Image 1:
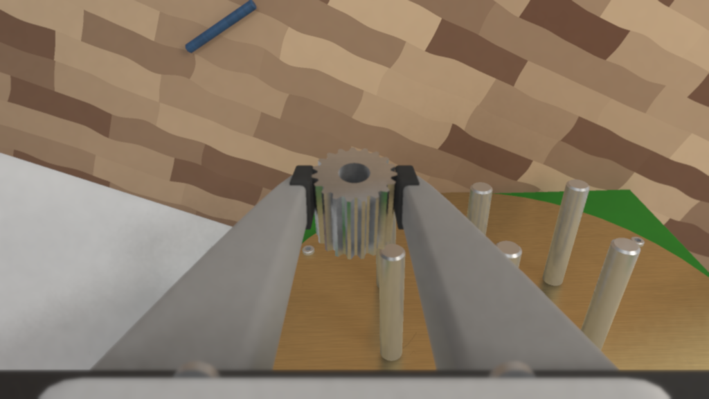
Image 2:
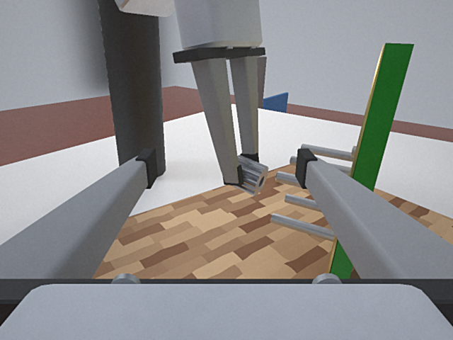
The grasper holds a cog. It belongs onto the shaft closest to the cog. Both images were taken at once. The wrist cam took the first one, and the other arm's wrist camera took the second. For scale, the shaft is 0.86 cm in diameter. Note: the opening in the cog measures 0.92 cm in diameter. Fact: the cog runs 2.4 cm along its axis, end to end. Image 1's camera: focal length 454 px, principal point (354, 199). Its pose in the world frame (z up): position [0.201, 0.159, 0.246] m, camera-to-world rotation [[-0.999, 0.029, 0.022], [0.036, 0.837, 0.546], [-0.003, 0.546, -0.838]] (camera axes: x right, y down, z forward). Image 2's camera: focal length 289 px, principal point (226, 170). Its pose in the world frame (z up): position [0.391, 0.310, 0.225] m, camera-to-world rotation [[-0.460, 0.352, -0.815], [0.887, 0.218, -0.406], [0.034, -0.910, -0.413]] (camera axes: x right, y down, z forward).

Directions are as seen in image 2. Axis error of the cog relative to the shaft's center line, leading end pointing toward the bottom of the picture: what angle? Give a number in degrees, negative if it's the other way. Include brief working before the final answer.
Leading end at (261, 181)
10 mm back along its center line: (249, 176)
If it were straight, that would be at (249, 178)
The difference has a component of 2.2 px toward the top of the picture
At about 1.31 px/mm, that's 2.2 / 1.31 = 1.7 mm
Its back end leans asin(1.7 / 10) = 10° that way, so its leading end points toward the bottom of the picture
Answer: 10

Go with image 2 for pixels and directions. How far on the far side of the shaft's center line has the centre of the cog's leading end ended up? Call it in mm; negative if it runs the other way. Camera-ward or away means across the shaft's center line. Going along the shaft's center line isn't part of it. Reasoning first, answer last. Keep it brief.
Image 2: leading end at (261, 181), shaft at (276, 176)
Image 1: leading end at (354, 230), shaft at (392, 250)
Let g be the gap along the axis, d the offset away from image 2's camera, and s the offset downward in image 2
s ≈ 6.7 mm
In image 2 it looks 10.1 mm out along the axis: 0.97 g - 0.24 d = 10.1
In image 1 it looks -12.3 mm across the axis (right is positive): 0.86 d - 0.51 s = -12.3
Solving: g = 7.9 mm, d = -10.3 mm
Answer: -10.3

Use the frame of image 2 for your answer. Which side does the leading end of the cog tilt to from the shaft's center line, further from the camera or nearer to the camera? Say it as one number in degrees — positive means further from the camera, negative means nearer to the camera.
2

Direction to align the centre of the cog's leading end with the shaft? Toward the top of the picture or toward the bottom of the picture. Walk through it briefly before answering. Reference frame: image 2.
Leading end at (261, 181), shaft at (276, 176)
Gap along the axis ≈ 7.8 mm
Pushed straight on, it lands at (271, 183)
Its miss has a component of 8.8 px toward the bottom of the picture
Scale that way ≈ 1.32 px/mm
Offset = 8.8 / 1.32 = 6.7 mm
Answer: Up
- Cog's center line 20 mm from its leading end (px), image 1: (354, 182)
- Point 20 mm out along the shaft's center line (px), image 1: (392, 199)
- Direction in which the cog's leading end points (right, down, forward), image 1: [0.00, 0.73, 0.68]
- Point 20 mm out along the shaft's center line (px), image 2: (252, 170)
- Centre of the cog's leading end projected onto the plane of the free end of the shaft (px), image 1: (355, 248)
